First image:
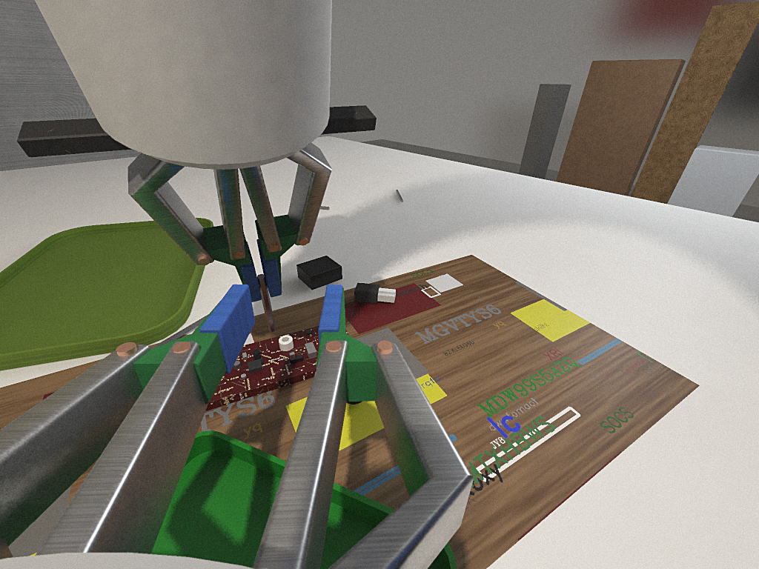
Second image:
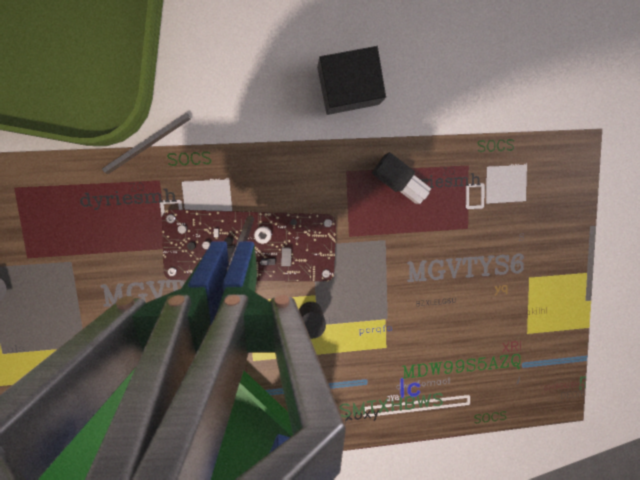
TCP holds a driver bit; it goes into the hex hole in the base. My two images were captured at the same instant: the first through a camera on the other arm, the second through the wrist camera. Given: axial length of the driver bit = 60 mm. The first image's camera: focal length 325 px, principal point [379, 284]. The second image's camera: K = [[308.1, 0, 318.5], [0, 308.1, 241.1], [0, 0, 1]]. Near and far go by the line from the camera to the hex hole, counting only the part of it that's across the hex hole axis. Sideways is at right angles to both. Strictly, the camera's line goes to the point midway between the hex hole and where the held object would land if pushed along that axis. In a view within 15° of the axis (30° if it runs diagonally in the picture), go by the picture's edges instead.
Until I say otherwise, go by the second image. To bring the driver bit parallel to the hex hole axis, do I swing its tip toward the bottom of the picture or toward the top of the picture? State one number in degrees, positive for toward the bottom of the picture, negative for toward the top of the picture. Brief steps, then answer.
Tip at [250, 218]
20 mm back along its center line: [244, 233]
If it were straight, that would be at [245, 220]
The difference has a component of 13.3 px toward the bottom of the picture
At about 1.91 px/mm, that's 13.3 / 1.91 = 7.0 mm
Its rear end leans asin(7.0 / 20) = 20° that way, so its tip points toward the top of the picture
Final answer: 20

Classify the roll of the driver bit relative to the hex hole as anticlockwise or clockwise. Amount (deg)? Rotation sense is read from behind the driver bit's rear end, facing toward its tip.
Hard to tell from this view: somewhere between 6° clockwise and 24° anticlockwise. A closer look or another angle would help.

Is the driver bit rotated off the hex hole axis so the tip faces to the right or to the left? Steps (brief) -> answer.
Tip at [250, 218]
20 mm back along its center line: [244, 233]
If it were straight, that would be at [245, 220]
The difference has a component of 1.3 px to the left
At about 1.95 px/mm, that's 1.3 / 1.95 = 0.7 mm
Its rear end leans asin(0.7 / 20) = 2° that way, so its tip points to the right
Final answer: Right

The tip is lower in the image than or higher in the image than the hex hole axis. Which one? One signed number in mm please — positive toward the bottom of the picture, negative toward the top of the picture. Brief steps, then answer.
Tip at [250, 218], hex hole at [262, 235]
Gap along the axis ≈ 3.6 mm
Pushed straight in, it lands at [251, 218]
Its miss has a component of 17.3 px toward the top of the picture
Scale that way ≈ 1.67 px/mm
Offset = 17.3 / 1.67 = 10.4 mm
Final answer: -10.4
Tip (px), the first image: [272, 329]
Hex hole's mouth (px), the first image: [285, 339]
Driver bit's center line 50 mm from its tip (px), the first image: [263, 286]
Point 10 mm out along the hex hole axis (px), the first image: [283, 328]
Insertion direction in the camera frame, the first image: [-0.02, 0.85, 0.53]
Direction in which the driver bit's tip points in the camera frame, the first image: [-0.14, 0.62, 0.77]
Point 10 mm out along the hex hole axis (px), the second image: [260, 237]
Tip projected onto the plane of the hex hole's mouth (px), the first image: [273, 333]
